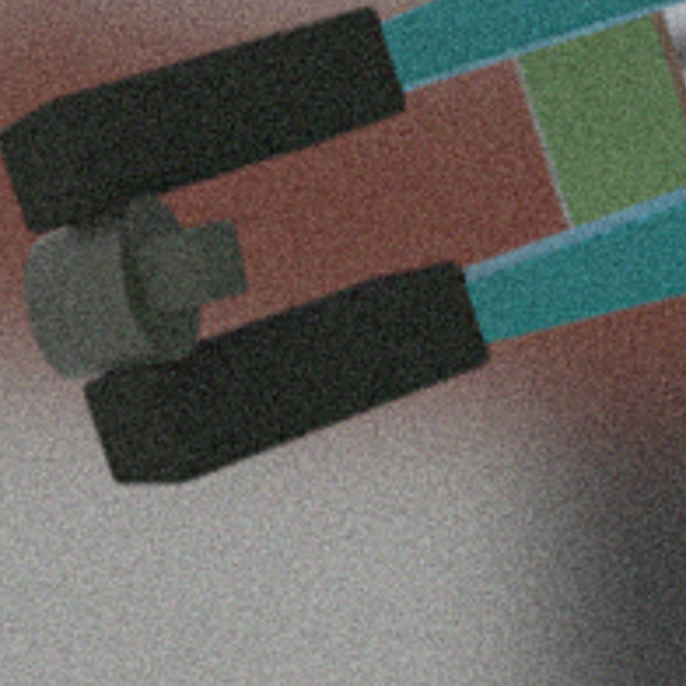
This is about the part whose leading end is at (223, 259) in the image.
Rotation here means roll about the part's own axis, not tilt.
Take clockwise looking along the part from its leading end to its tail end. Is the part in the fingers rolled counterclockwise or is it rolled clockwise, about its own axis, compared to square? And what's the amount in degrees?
Clockwise, 7.1°
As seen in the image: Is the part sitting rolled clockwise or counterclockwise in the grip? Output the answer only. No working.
Clockwise
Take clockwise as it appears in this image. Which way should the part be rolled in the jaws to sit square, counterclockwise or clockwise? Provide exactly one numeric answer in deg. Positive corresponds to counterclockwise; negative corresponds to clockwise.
+7.1
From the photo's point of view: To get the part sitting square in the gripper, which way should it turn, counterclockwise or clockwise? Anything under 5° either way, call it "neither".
Counterclockwise
